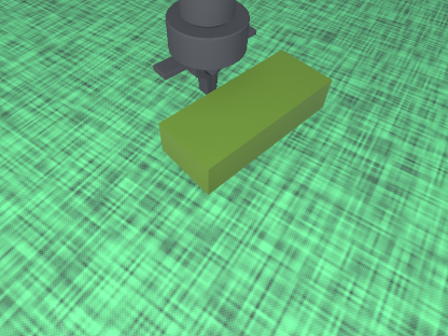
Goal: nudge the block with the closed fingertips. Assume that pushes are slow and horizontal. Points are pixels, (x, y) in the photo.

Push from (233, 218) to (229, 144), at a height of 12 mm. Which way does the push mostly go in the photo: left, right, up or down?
up

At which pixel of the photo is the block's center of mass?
(249, 114)

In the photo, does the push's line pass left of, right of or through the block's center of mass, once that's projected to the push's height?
Left of it

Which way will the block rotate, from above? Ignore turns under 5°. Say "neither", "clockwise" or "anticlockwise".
clockwise
